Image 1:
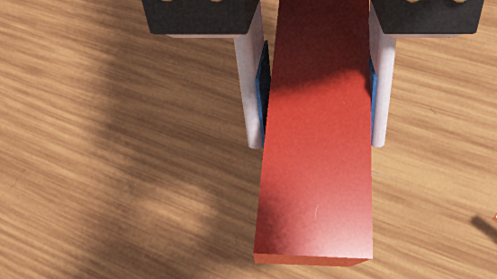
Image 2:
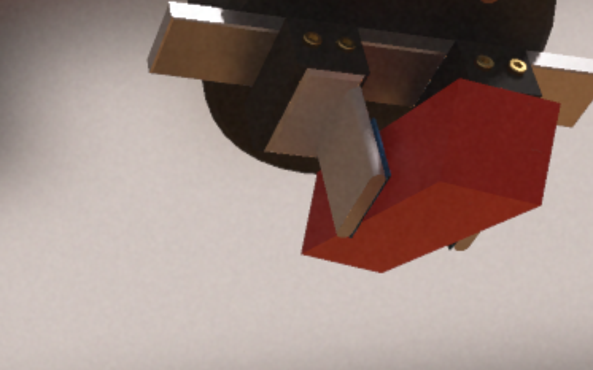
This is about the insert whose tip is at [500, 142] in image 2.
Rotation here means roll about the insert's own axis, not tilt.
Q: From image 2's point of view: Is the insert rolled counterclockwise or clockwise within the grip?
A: Clockwise
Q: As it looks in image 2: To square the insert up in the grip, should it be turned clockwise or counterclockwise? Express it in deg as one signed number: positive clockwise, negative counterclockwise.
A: -7
